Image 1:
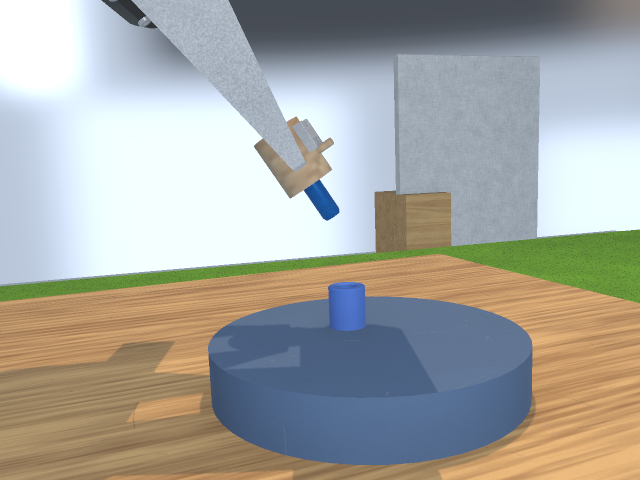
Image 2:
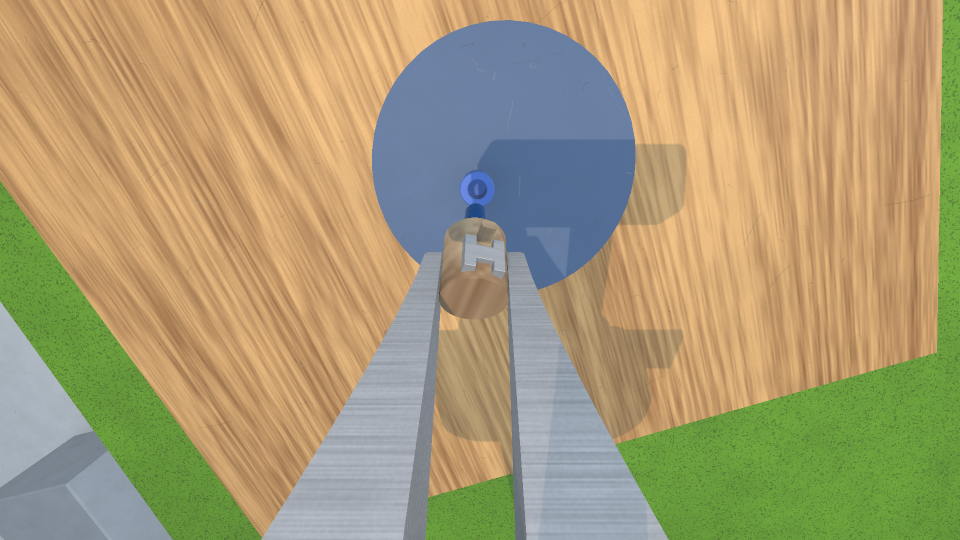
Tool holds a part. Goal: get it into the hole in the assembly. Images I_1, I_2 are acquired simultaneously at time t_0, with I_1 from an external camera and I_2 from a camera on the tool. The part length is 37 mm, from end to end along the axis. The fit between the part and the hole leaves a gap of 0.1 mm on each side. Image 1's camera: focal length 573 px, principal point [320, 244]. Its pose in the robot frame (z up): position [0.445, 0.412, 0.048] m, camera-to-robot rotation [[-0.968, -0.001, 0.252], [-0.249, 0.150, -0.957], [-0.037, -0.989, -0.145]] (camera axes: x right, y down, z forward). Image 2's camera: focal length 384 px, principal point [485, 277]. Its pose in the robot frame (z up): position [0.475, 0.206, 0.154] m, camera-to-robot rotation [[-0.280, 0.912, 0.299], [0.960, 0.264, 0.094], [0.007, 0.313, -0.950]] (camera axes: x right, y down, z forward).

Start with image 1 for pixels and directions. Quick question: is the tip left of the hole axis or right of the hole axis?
left
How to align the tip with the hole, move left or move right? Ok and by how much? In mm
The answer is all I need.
right, 4.0 mm
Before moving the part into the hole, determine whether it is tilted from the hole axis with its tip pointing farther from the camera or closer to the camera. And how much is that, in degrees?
farther, 2°
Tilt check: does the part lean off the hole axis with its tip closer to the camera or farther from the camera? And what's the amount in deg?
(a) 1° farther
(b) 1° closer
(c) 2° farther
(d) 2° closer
c
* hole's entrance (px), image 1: [346, 285]
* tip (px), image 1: [333, 216]
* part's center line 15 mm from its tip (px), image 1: [309, 182]
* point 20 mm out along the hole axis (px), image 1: [344, 232]
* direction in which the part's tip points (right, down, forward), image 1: [0.56, 0.82, 0.13]
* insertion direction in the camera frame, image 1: [0.04, 0.99, 0.14]
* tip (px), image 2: [475, 209]
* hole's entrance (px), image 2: [477, 189]
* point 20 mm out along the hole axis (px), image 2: [476, 195]
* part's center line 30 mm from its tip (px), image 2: [474, 280]
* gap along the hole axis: 26.0 mm
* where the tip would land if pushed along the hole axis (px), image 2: [476, 200]
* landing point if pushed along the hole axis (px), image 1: [335, 285]
